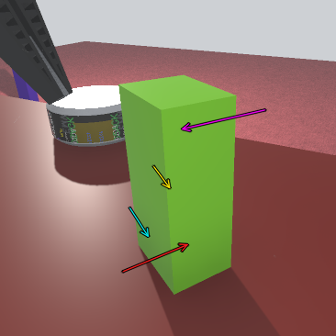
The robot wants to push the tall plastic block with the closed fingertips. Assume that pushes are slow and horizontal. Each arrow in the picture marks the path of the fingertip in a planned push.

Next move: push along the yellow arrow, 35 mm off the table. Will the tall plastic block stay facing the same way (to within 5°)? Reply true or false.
true
